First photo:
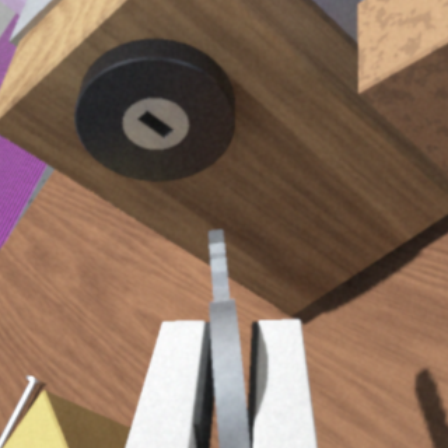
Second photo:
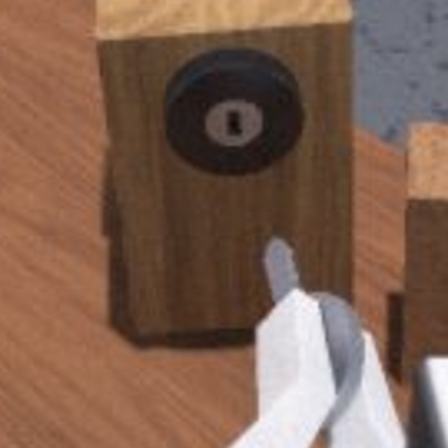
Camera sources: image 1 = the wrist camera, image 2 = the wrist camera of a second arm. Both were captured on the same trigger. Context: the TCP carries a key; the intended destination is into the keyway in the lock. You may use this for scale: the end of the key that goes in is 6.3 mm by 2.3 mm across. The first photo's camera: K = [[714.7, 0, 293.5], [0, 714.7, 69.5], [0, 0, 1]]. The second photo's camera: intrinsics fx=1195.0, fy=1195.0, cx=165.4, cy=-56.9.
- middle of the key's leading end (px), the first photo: (215,234)
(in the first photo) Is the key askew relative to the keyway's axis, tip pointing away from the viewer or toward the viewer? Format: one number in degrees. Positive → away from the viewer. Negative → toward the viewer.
4
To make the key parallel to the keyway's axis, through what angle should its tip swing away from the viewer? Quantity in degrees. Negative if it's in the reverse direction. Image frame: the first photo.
-4
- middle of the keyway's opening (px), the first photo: (155,124)
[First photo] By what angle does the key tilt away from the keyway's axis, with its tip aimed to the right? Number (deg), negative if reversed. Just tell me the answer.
-3
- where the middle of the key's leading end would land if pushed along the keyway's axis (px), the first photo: (215,134)
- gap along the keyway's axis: 25.7 mm
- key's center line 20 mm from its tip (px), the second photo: (296,319)
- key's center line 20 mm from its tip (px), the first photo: (224,335)
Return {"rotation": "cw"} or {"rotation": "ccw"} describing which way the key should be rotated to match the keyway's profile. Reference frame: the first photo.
{"rotation": "ccw"}
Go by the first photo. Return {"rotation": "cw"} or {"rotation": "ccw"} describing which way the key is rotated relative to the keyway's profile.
{"rotation": "cw"}
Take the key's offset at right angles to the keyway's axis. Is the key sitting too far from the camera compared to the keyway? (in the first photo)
Yes
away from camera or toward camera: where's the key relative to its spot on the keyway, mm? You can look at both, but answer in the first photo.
away from camera, 2.0 mm
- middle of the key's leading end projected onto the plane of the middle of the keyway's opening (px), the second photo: (263,156)
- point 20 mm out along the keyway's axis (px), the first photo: (148,199)
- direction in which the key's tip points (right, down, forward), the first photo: [-0.15, -0.51, 0.85]
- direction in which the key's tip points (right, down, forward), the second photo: [-0.10, -0.49, 0.86]
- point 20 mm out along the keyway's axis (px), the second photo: (241,187)
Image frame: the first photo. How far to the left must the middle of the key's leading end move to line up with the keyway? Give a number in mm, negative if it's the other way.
11.3
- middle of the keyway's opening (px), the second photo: (234,123)
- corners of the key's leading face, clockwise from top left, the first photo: (208,230), (222,229), (223,237), (209,239)
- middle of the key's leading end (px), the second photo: (276,241)
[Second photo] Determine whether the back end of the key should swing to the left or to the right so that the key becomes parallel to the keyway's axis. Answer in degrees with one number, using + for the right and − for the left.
-5
